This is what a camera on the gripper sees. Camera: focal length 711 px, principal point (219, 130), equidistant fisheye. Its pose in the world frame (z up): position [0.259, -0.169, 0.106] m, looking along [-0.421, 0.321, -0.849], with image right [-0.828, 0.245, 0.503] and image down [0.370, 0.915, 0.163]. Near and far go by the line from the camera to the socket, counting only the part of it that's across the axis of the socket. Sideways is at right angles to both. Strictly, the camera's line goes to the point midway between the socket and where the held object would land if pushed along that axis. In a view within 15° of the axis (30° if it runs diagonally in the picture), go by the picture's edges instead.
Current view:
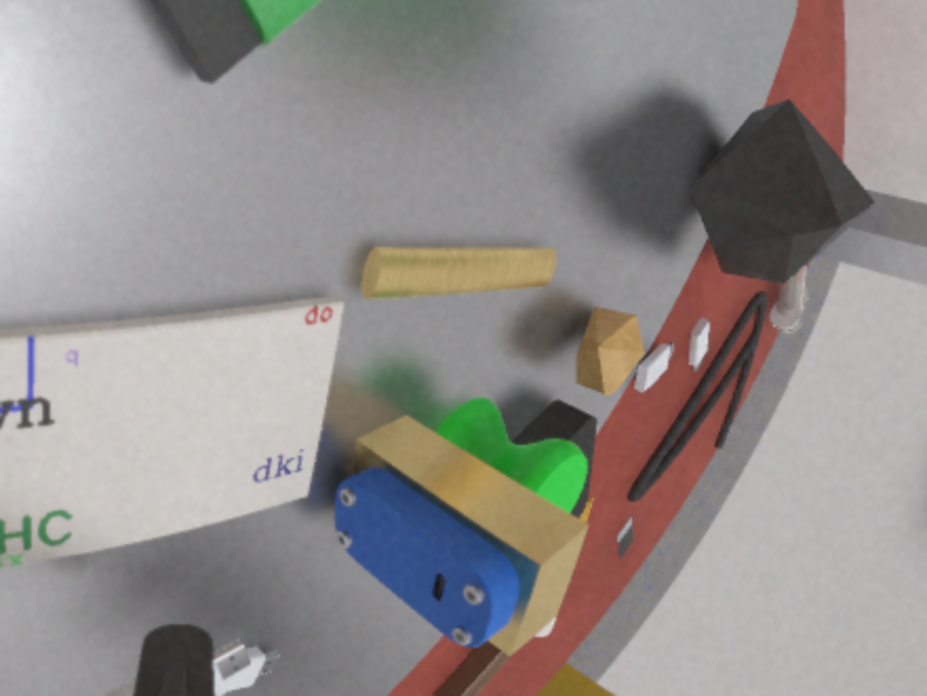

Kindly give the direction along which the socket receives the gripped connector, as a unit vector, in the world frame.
[-0.97, 0.24, 0.00]
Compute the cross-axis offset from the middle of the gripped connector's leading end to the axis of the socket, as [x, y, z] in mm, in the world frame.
[-0.1, -0.3, 10.1]
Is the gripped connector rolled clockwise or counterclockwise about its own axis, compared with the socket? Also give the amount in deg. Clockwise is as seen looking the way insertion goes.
8° counterclockwise
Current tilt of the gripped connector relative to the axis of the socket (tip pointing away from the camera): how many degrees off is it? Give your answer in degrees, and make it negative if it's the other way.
-7
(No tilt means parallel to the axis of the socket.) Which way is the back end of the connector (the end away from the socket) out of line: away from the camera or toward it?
Away from the camera
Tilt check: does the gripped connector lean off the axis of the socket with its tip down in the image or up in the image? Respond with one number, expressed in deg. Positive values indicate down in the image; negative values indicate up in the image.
-4
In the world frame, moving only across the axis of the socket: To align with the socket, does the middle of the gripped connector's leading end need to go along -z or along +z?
+z
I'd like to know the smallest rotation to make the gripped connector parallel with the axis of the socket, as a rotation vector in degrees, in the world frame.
[0, 0, -8]
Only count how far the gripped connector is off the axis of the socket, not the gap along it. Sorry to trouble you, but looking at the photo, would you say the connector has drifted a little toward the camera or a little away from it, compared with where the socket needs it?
away
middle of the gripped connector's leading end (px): (245, 651)
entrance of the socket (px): (438, 587)
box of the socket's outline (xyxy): [432, 573, 445, 600]
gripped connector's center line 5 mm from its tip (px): (223, 663)
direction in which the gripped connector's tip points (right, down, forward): [0.85, -0.28, 0.46]
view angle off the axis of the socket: 58°
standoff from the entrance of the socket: 42.1 mm
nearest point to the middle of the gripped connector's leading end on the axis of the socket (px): (274, 683)
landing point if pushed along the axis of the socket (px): (407, 563)
